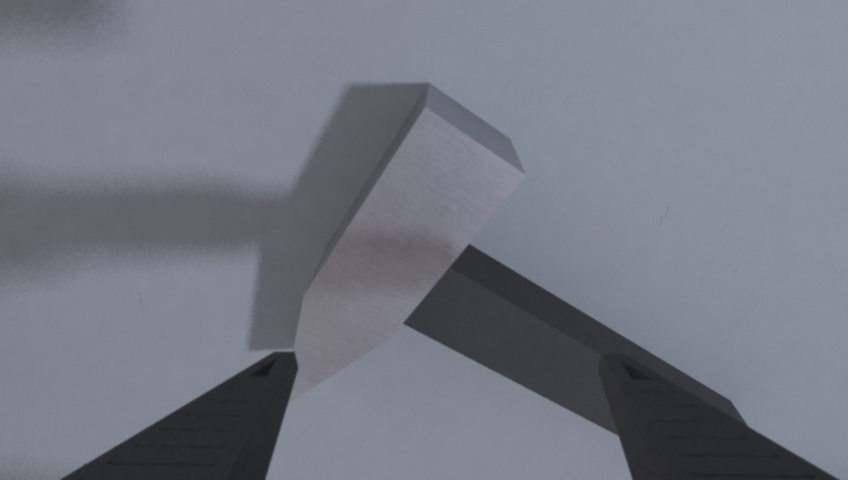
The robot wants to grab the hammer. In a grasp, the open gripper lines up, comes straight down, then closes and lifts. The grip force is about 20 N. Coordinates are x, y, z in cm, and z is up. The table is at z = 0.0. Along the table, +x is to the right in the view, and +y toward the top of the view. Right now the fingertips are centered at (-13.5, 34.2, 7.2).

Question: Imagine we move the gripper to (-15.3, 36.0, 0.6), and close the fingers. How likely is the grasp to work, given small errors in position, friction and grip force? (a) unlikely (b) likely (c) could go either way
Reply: a

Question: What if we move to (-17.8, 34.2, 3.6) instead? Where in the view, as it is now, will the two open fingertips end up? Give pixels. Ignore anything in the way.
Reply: (185, 262) and (404, 262)
